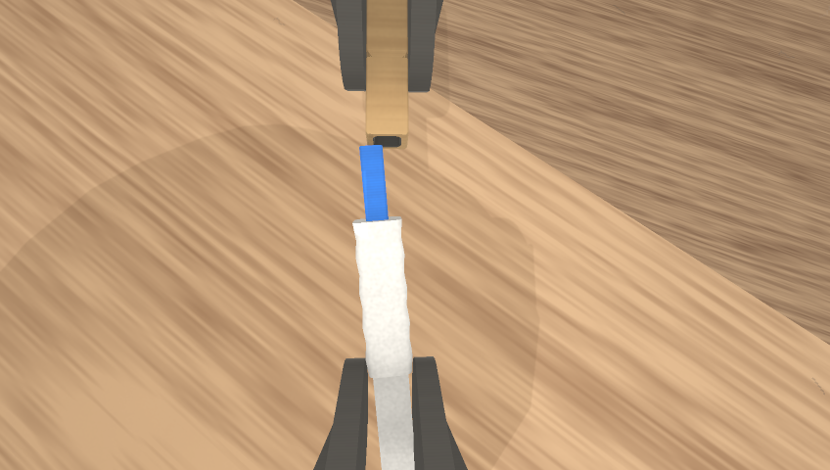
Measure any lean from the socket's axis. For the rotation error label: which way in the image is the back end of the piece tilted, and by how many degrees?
Right, 5°
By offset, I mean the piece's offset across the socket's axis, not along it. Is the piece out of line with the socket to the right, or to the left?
left
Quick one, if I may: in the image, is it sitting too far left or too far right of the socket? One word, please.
left
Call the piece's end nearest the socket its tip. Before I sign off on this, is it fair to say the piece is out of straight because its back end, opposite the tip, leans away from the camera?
Yes
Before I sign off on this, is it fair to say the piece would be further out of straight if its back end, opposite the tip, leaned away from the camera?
Yes
